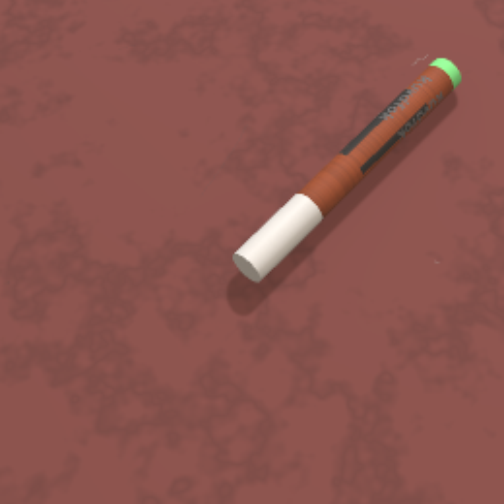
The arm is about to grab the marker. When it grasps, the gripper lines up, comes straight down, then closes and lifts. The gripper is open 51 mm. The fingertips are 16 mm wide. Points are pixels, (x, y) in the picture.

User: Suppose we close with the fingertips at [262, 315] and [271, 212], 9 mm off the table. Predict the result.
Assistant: A finger hits the marker on the way in.
